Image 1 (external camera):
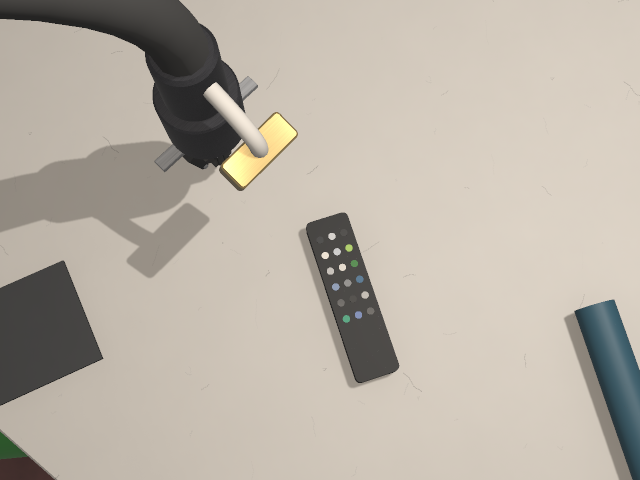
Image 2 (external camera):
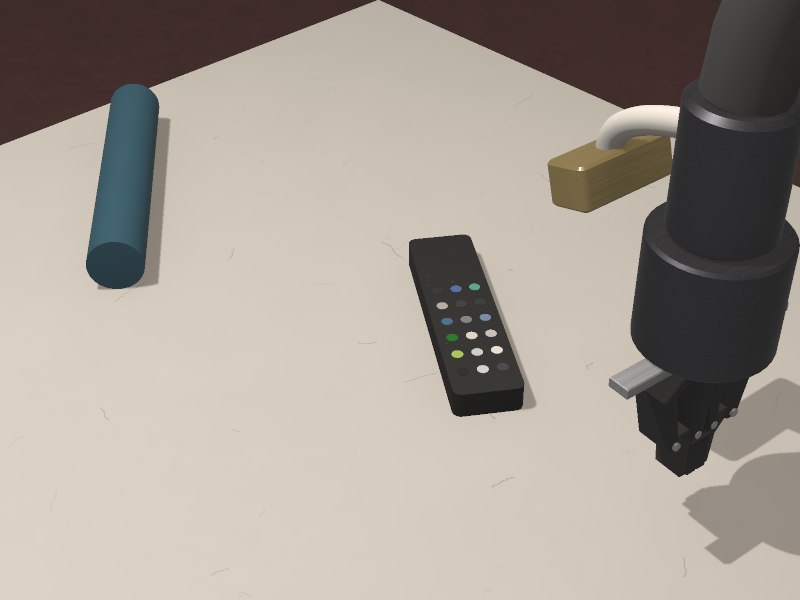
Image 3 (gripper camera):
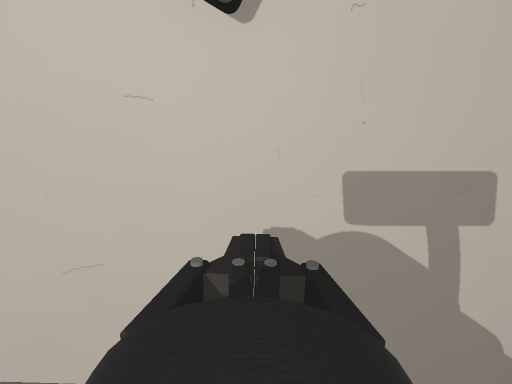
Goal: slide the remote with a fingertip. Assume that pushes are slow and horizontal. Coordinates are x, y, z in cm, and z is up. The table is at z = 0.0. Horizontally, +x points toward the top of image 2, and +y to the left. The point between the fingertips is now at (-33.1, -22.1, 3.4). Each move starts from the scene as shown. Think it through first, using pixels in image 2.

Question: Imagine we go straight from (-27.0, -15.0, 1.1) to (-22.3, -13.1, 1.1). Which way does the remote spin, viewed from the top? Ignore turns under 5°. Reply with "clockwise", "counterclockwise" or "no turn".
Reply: Center of mass: (462, 318)
Path: (532, 414) to (494, 361)
The line of the push goes through the center of mass.
That leaves almost no lever to turn it.
Answer: no turn

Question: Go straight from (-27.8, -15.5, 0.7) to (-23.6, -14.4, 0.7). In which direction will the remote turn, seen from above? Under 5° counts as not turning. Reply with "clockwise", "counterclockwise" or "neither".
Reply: Center of mass: (462, 318)
Path: (541, 428) to (517, 380)
Looking along the push, its line passes 1.5 cm right of the center of mass.
The fingertip meets that side 40° from head-on, so it slides along it, and the force ends up near the center of mass.
Answer: neither

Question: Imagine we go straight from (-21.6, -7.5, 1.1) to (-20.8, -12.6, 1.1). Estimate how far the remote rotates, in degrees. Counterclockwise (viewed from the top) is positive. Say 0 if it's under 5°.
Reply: Center of mass: (462, 318)
Path: (400, 353) to (484, 345)
Looking along the push, its line passes 3.1 cm right of the center of mass.
Pushing on the right turns it counterclockwise.
Answer: 27

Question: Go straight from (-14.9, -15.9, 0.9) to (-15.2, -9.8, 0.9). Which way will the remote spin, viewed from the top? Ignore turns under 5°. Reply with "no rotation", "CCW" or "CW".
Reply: Center of mass: (462, 318)
Path: (530, 289) to (435, 292)
Looking along the push, its line passes 2.8 cm right of the center of mass.
Pushing on the right turns it counterclockwise.
Answer: CCW

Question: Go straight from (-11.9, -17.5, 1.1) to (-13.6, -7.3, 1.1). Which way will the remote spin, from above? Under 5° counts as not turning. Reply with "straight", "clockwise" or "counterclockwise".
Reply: Center of mass: (462, 318)
Path: (551, 260) to (397, 276)
Looking along the push, its line passes 4.9 cm right of the center of mass.
Pushing on the right turns it counterclockwise.
Answer: counterclockwise

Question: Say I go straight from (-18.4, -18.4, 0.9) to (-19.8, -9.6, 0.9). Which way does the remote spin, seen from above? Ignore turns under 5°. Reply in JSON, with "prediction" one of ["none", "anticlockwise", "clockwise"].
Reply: Center of mass: (462, 318)
Path: (575, 322) to (434, 337)
Looking along the push, its line passes 1.6 cm left of the center of mass.
Pushing on the left turns it clockwise.
Answer: {"prediction": "clockwise"}
